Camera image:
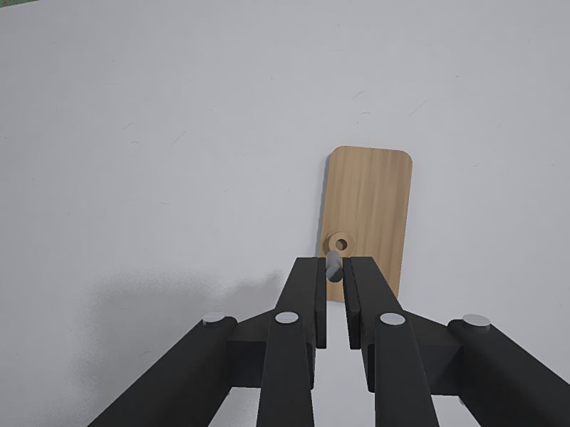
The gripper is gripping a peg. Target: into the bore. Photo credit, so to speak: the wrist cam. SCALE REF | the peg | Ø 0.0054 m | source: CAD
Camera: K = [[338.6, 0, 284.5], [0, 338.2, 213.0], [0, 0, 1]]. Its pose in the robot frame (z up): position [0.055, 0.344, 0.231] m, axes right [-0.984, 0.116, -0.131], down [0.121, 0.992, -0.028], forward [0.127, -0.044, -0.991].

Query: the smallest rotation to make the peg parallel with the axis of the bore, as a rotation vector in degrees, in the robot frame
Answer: [5, 0, 0]
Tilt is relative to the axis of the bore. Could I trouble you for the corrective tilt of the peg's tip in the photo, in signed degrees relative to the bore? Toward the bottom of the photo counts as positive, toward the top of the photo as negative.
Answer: +5°
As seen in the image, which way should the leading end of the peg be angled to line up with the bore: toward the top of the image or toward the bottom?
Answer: bottom
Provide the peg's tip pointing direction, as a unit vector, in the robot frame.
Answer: [0.00, -0.08, -1.00]
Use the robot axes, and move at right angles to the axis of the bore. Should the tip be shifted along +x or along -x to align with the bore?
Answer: -x
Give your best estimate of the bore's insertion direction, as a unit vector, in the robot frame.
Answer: [0.00, 0.00, -1.00]
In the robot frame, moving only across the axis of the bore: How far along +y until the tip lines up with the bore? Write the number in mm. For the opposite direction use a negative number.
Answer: 0.2
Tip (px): [333, 256]
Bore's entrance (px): [341, 244]
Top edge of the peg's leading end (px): [333, 250]
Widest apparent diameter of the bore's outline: 12 px
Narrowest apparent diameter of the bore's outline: 11 px
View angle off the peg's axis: 10°
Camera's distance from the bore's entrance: 21.2 cm
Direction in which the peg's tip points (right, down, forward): [0.13, -0.05, 0.99]
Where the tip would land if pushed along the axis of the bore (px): [332, 245]
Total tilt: 5°
